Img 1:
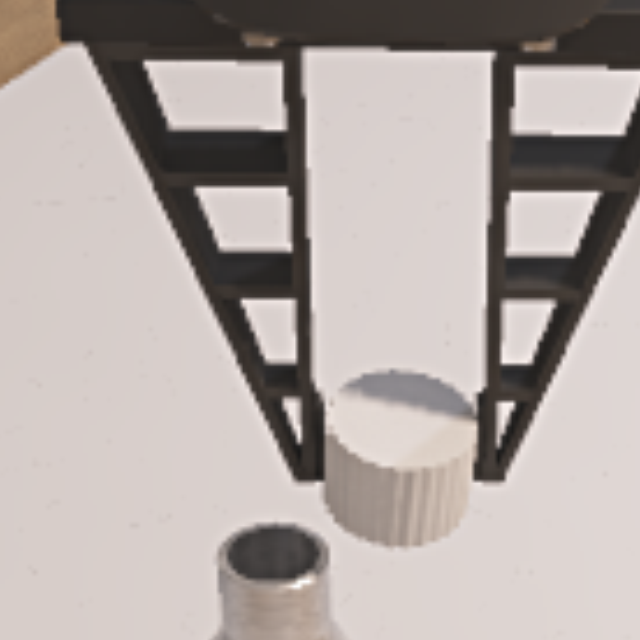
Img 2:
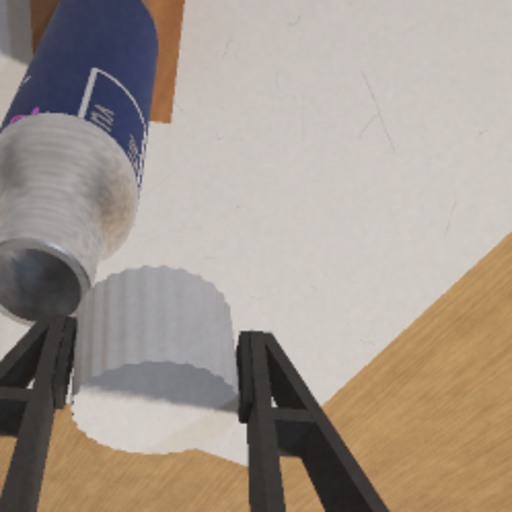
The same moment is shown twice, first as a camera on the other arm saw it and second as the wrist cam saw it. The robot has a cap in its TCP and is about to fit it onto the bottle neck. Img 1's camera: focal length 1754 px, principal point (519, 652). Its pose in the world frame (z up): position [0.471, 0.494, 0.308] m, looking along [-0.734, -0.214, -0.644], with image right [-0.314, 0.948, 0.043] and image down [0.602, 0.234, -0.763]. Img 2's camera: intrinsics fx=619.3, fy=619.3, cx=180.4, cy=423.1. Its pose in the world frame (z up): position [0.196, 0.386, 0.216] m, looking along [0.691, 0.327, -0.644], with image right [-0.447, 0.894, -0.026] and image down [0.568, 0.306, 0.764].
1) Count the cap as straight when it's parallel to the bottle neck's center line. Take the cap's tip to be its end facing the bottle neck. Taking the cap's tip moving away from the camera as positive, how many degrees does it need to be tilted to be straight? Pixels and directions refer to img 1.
-7.8°
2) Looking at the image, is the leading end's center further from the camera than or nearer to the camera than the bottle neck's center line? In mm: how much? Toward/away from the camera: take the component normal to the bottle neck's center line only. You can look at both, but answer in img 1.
Further, 1.9 mm
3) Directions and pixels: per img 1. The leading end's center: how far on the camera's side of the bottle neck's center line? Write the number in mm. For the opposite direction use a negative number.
-1.9
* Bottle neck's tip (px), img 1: (273, 554)
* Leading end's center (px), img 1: (395, 497)
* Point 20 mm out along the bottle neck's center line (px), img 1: (267, 450)
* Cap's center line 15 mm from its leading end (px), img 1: (402, 425)
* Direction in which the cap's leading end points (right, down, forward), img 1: [-0.13, 0.67, 0.73]
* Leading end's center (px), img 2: (154, 322)
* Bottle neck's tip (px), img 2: (35, 287)
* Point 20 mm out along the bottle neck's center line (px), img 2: (10, 374)
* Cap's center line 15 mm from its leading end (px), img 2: (156, 404)
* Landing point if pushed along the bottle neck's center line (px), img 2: (157, 284)
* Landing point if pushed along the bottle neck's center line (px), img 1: (395, 544)
